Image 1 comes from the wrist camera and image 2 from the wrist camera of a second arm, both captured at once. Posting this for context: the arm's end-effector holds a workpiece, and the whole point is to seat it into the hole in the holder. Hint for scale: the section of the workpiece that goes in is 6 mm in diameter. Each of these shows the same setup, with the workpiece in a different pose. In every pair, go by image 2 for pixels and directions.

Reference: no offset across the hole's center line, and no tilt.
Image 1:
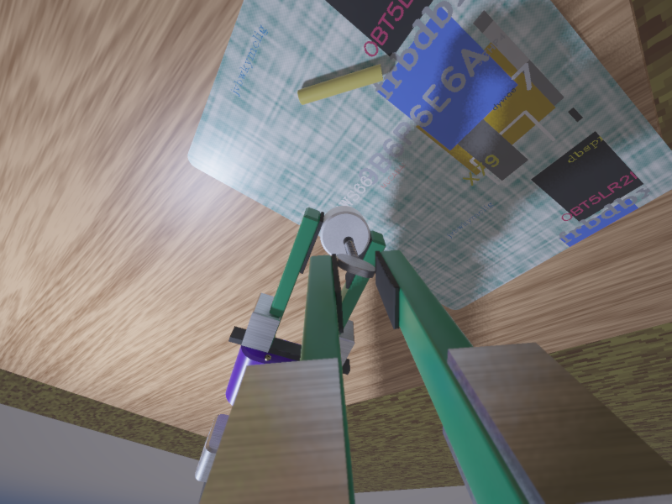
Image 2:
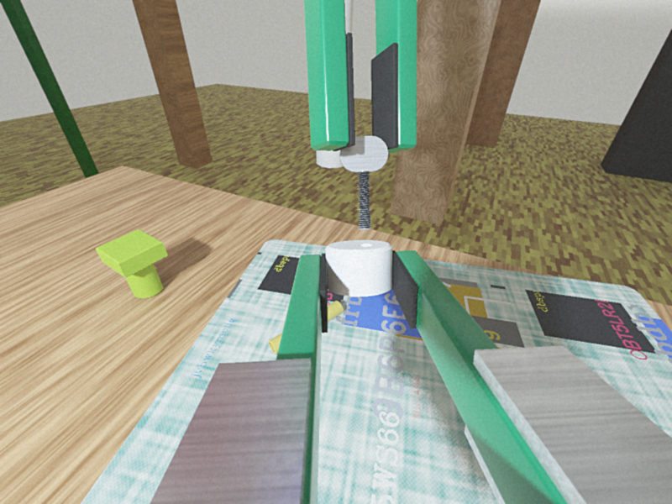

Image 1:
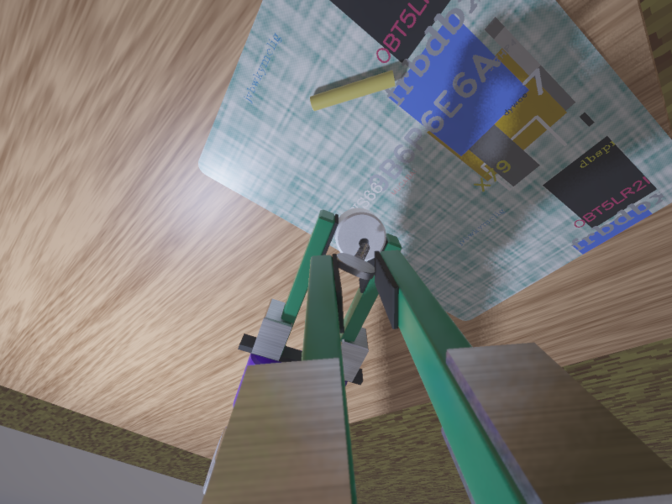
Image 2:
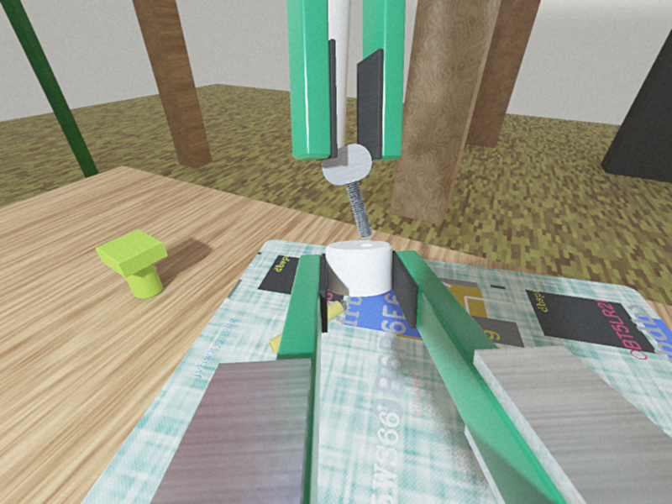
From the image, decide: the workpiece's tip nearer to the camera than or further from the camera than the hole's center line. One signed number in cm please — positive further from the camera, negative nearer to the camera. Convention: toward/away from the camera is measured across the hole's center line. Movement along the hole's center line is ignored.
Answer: -0.13

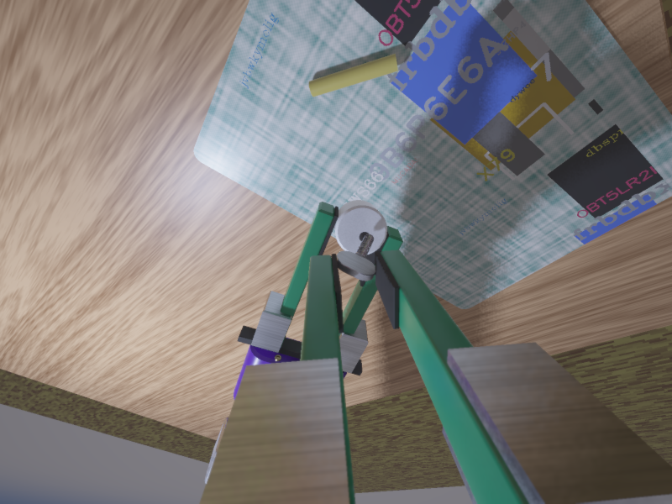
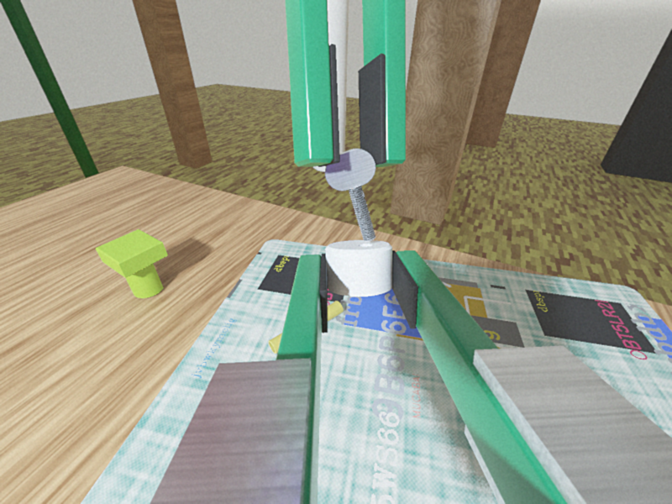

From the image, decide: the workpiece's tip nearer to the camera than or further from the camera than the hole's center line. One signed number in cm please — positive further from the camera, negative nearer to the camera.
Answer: +0.10

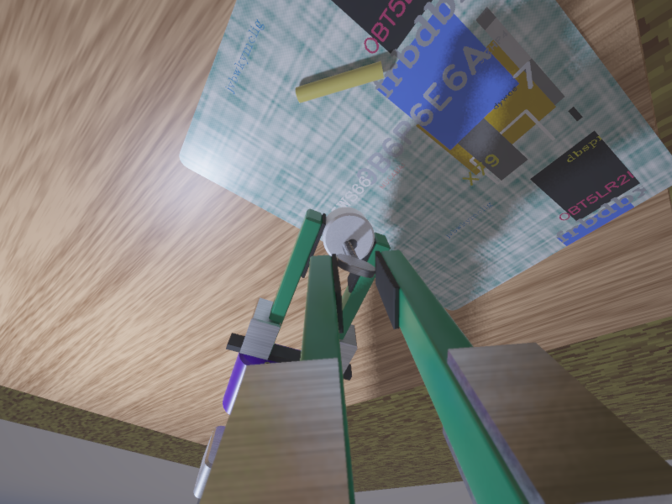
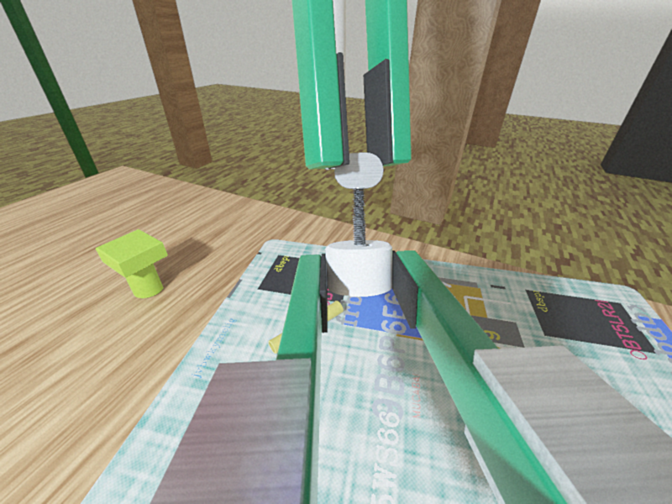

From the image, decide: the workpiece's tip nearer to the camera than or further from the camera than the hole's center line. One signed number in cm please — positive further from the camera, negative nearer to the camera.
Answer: -0.20

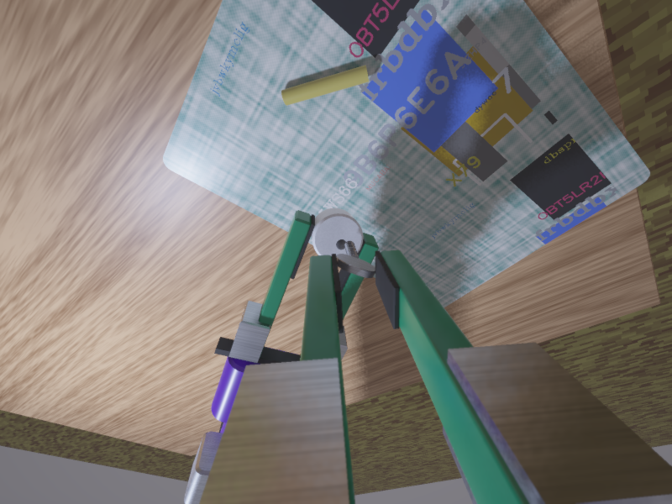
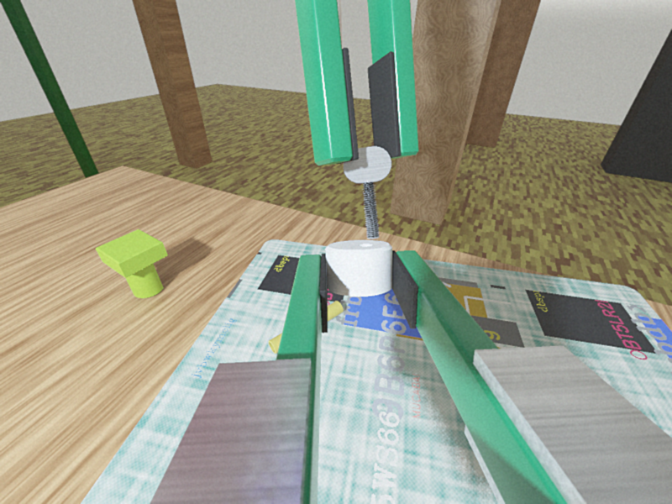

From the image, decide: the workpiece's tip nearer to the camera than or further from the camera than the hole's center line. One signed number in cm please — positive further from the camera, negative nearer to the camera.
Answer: +0.23

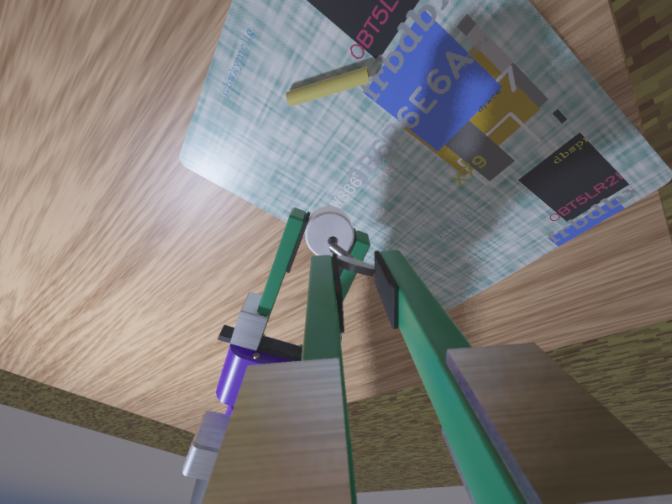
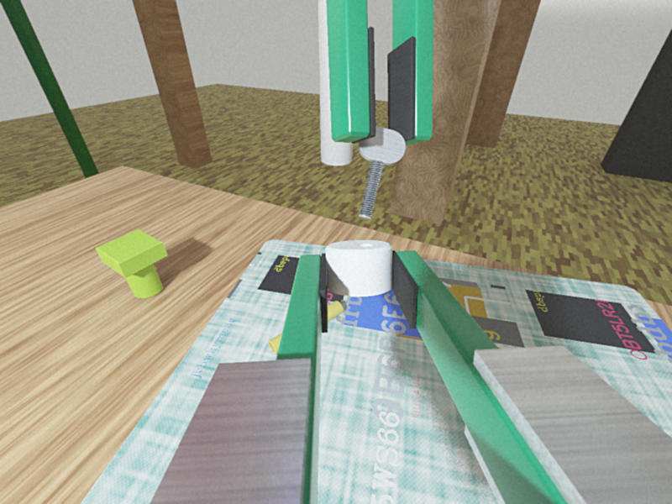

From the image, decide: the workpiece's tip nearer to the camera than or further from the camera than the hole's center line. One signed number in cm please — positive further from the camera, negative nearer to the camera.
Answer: -0.02
